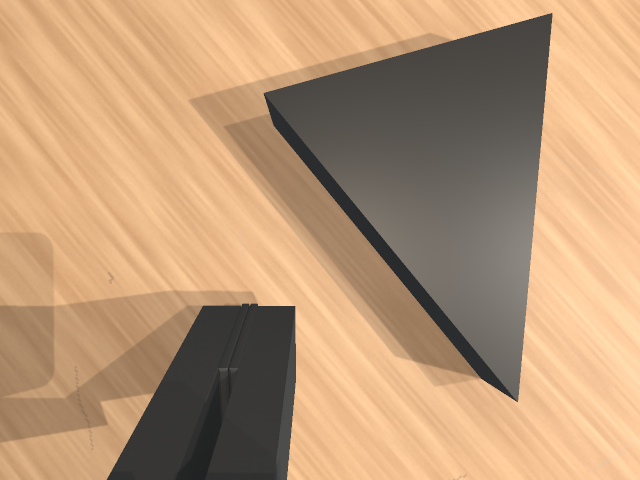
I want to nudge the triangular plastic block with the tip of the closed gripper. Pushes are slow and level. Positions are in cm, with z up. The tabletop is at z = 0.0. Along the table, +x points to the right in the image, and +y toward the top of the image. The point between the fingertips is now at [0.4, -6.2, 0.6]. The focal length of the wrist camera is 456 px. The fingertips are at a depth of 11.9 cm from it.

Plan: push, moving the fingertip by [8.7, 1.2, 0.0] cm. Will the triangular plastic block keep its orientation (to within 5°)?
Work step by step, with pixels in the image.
The push goes from [251, 340] to [584, 294].
In the image, it goes mostly right.
The center of mass is at [431, 175]. Projected to the push's height, it's at [426, 180].
The push's line passes below the center of mass.
Pushing right, below the center of mass, turns it counterclockwise.
Answer: No.
